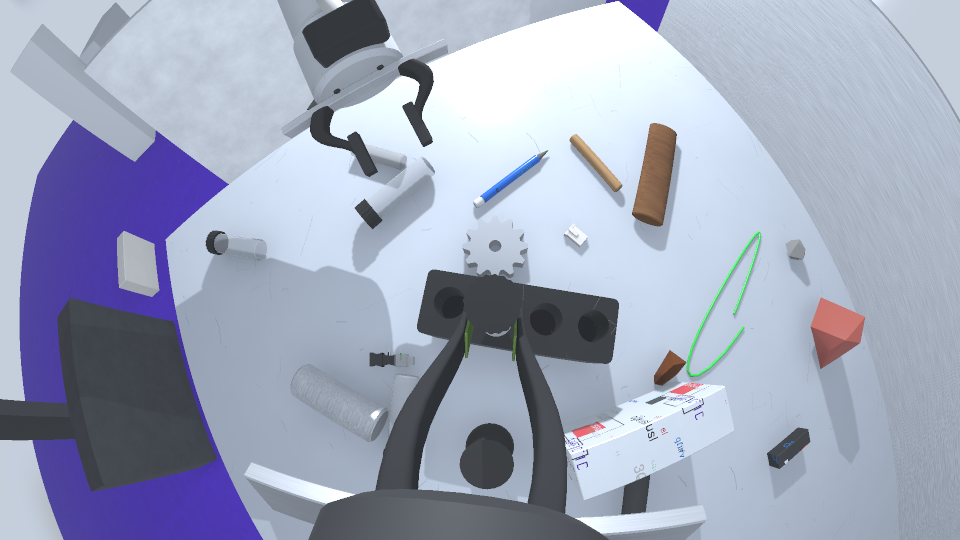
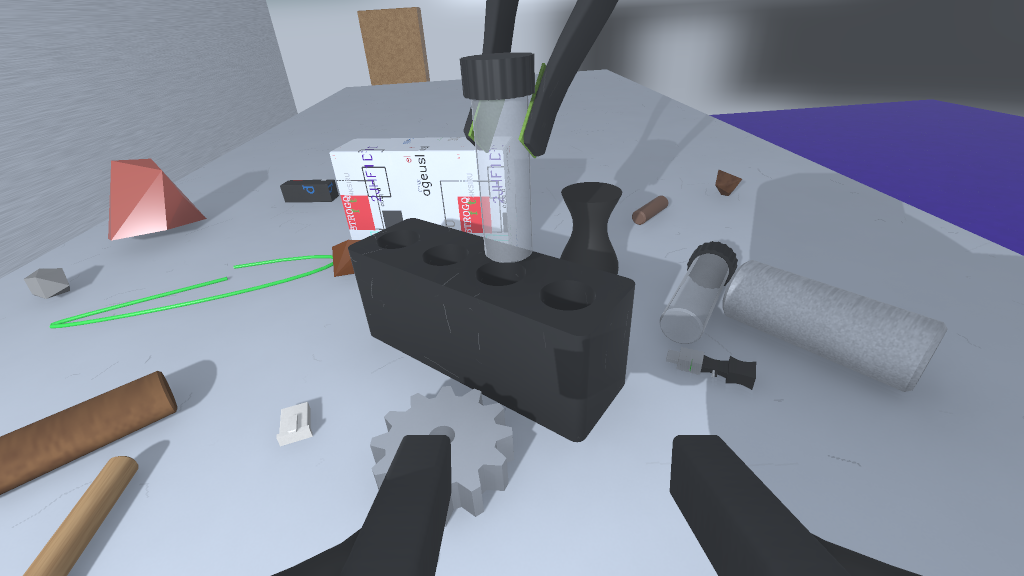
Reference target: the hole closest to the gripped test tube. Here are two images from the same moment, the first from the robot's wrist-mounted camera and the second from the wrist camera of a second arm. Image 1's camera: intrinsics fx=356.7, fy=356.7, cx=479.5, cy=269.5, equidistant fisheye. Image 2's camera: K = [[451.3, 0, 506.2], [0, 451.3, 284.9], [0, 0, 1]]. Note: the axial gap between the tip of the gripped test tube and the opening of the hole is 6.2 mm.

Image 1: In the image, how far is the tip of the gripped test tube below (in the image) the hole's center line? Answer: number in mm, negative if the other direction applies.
7.0

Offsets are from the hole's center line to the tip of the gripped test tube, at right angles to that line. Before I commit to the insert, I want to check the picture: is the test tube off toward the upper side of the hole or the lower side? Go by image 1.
It's off toward the lower side in the picture.

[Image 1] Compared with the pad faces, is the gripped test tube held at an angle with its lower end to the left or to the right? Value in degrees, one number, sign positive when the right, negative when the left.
0

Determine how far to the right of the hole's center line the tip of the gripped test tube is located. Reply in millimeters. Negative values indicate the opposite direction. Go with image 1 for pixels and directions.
-0.8
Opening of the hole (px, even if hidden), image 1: (497, 311)
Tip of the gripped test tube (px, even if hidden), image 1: (496, 320)
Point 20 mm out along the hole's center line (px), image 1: (497, 306)
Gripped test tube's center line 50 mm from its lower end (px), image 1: (494, 310)
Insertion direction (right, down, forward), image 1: [0.07, 0.24, 0.97]
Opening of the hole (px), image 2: (500, 272)
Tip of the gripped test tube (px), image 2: (508, 252)
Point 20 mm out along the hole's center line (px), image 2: (497, 228)
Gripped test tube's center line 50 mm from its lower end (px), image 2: (501, 130)
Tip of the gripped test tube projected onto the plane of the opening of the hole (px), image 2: (509, 265)
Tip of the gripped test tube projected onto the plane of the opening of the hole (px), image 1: (496, 321)
